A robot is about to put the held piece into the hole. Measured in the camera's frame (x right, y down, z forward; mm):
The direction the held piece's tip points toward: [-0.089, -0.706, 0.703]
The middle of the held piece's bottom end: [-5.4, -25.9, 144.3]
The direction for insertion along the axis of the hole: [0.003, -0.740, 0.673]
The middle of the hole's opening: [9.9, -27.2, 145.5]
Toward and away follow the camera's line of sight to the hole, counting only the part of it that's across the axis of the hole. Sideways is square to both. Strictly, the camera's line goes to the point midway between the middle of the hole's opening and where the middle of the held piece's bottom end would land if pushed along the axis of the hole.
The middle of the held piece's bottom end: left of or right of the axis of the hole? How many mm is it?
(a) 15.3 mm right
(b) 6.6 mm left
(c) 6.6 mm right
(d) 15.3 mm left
d
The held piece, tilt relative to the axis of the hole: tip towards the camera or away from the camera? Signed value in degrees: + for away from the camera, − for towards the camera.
2
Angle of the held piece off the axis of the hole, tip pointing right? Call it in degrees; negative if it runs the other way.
-5
